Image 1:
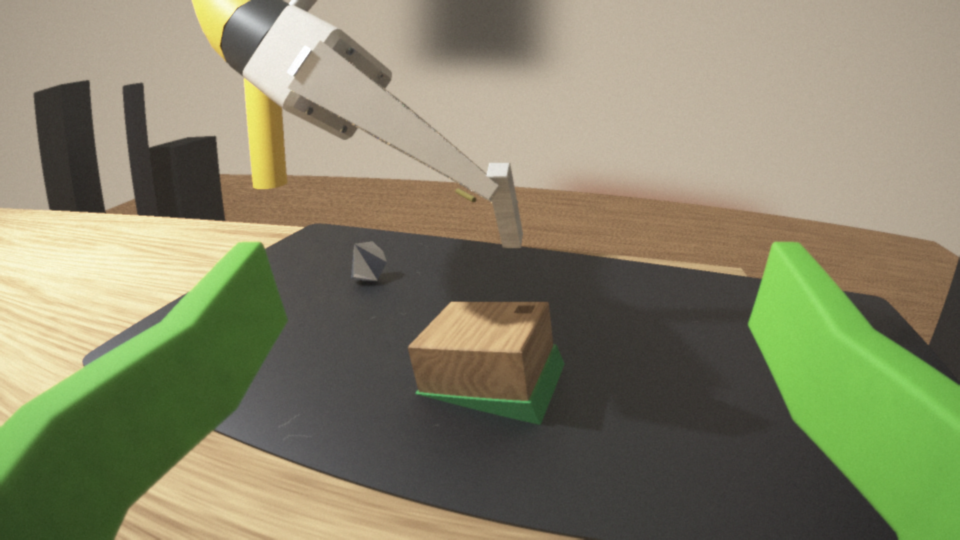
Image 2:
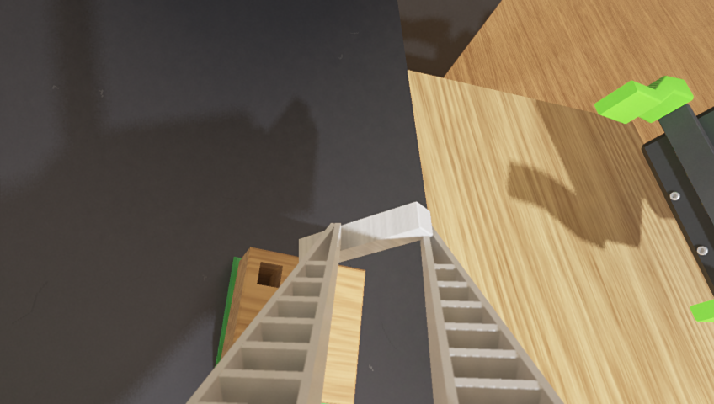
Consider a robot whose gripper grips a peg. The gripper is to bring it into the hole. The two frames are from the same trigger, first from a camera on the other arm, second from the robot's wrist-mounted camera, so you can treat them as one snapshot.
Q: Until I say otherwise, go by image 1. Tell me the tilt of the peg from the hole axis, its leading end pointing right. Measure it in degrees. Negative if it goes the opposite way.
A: 2
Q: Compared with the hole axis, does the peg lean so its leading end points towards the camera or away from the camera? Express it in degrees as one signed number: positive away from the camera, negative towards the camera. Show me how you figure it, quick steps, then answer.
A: If it were straight, the peg would be seen about 74° from end-on
It's seen about 40° from end-on
Its back end leans 74 - 40 = 34° towards the camera, so its leading end points away from the camera
So: 34
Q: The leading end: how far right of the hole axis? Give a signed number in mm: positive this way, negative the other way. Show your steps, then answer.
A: Leading end at [513, 241], hole at [524, 309]
Gap along the axis ≈ 40.6 mm
Pushed straight in, it lands at [522, 312]
Its miss has a component of 2.4 px left
Scale that way ≈ 1.83 px/mm
Offset = 2.4 / 1.83 = 1.3 mm
So: -1.3
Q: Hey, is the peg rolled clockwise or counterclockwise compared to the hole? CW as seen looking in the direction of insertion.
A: Counterclockwise
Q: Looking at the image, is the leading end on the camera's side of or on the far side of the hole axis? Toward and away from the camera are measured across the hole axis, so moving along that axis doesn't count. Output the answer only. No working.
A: Camera's side
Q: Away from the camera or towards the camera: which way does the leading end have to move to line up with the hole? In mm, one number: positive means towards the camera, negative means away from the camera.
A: -4.2
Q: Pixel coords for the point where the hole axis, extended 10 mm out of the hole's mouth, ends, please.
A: [522, 292]
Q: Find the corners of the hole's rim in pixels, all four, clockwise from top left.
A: [518, 305], [536, 305], [531, 313], [513, 313]
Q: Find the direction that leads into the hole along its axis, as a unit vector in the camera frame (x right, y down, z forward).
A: [0.15, 0.93, 0.32]
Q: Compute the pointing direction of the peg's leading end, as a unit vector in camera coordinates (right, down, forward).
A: [0.18, 0.58, 0.79]
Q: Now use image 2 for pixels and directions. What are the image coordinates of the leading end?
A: [306, 254]
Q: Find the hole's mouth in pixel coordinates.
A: [270, 274]
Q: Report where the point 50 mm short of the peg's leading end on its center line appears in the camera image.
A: [424, 219]
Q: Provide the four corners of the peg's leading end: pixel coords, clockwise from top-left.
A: [298, 240], [313, 247], [313, 268], [298, 262]
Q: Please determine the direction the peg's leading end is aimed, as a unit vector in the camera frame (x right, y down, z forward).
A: [-0.83, 0.28, 0.48]
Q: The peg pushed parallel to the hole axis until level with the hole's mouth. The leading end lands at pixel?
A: [279, 276]
